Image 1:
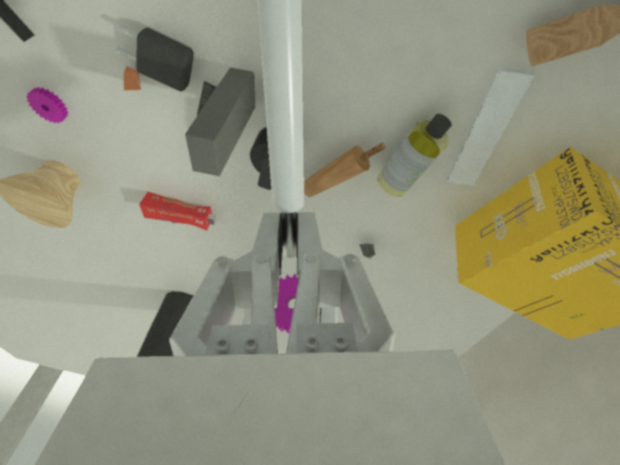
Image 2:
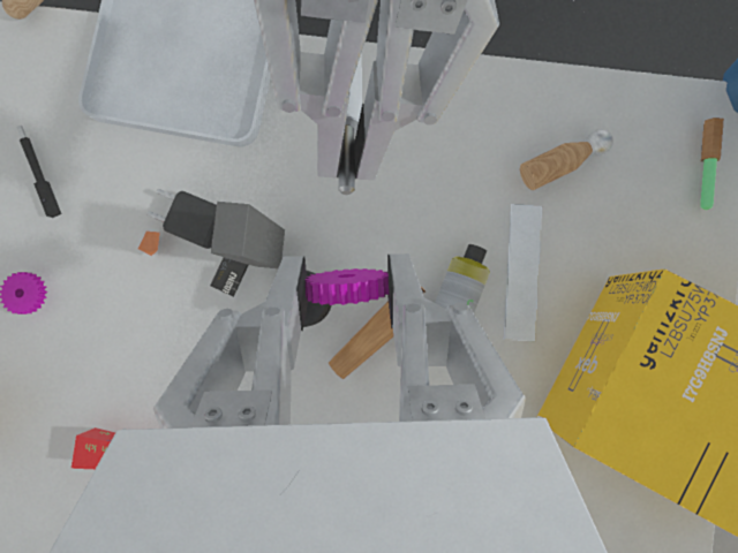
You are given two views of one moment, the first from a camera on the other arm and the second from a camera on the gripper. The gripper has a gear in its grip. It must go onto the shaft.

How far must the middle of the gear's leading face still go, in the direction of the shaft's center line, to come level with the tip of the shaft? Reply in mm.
36.5 mm

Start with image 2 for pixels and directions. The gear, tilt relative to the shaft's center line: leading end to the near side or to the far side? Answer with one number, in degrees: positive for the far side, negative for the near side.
-26

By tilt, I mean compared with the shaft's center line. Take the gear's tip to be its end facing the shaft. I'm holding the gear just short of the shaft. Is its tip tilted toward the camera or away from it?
Toward the camera.

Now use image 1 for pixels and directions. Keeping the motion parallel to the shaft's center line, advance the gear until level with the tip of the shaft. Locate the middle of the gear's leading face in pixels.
(290, 255)

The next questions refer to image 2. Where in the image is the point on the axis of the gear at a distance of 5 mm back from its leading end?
(347, 287)

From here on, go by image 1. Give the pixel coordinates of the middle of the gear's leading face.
(292, 301)

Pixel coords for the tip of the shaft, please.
(290, 255)

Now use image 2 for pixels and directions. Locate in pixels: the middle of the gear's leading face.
(346, 275)

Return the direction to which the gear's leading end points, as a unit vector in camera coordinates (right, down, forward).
[-0.06, -0.98, -0.19]

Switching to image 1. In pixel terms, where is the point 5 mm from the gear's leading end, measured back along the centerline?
(294, 303)

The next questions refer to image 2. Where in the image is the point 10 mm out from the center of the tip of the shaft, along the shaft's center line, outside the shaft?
(346, 214)

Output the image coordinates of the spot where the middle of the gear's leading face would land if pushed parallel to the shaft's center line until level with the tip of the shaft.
(346, 192)

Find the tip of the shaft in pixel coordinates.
(346, 192)

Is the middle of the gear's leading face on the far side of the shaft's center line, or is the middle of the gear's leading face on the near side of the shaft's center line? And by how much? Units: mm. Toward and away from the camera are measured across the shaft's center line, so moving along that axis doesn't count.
0.0 mm

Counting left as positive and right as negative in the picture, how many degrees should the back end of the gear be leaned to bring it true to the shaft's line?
4°

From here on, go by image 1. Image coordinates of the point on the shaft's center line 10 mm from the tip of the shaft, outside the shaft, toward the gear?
(291, 269)
